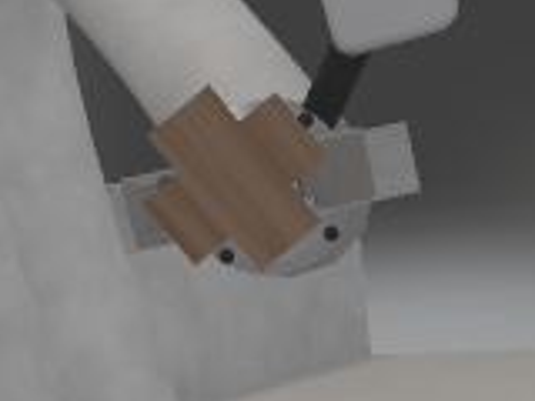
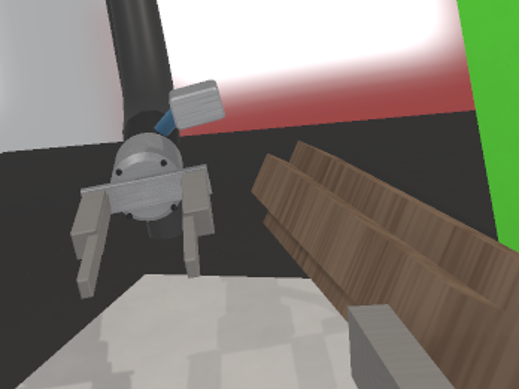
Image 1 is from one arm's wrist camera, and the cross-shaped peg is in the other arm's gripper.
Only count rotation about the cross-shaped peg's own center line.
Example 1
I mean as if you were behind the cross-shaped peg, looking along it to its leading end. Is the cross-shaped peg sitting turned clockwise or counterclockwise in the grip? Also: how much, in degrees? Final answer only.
27° clockwise
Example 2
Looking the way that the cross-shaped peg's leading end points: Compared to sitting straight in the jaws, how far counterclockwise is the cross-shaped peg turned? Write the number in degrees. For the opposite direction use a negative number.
-27
